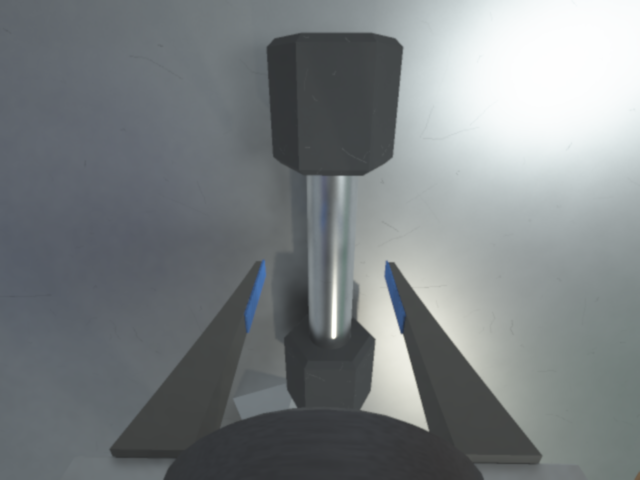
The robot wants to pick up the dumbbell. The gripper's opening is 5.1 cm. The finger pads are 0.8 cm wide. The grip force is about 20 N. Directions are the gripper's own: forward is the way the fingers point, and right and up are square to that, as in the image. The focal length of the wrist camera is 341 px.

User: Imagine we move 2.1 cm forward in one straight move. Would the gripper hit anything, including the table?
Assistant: No

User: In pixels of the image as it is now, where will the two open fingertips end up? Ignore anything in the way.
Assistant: (272, 245) and (378, 246)

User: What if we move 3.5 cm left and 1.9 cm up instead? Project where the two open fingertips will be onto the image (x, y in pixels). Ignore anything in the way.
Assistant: (175, 226) and (301, 226)

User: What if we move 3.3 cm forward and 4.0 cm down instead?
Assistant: (279, 299) and (369, 300)
